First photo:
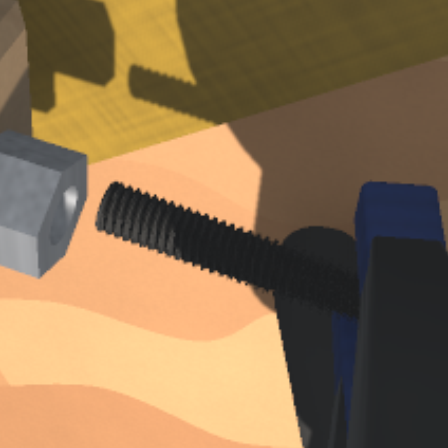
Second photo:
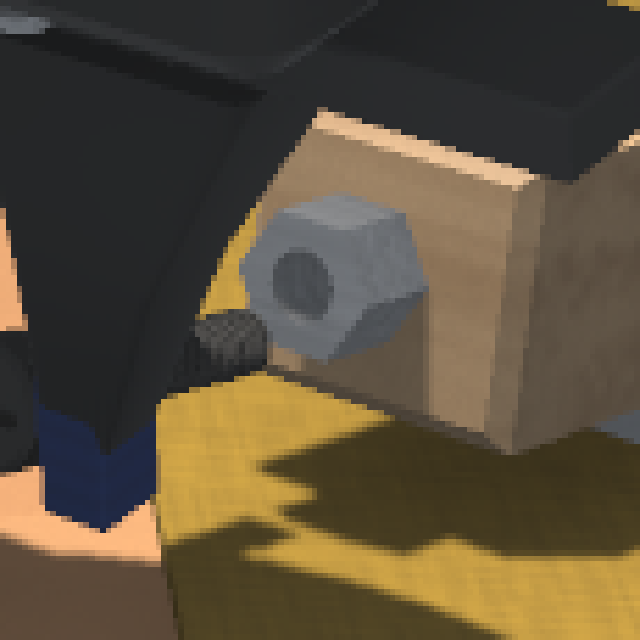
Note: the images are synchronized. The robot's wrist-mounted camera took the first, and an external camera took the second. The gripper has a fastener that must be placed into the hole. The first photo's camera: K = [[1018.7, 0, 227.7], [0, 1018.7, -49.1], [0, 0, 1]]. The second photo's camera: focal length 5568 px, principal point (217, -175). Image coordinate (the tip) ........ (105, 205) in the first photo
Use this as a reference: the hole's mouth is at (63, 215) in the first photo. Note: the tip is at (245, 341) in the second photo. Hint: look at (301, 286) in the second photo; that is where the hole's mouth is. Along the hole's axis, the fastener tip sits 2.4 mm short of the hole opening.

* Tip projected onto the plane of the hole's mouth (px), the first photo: (86, 198)

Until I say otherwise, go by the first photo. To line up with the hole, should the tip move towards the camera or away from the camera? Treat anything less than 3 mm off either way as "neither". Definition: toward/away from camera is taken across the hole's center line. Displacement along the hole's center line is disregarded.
Towards

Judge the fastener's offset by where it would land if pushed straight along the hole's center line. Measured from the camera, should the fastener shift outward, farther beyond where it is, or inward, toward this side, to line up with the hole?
Inward
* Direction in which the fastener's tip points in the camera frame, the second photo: [0.60, -0.08, 0.79]
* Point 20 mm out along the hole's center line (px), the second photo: (165, 327)
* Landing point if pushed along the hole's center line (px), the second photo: (261, 336)
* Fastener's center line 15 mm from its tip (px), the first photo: (231, 251)
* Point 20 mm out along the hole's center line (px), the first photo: (241, 274)

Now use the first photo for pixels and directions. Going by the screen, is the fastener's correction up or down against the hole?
The correction is down on the screen.

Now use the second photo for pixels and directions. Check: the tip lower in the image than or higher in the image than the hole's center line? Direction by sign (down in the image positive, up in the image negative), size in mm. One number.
+3
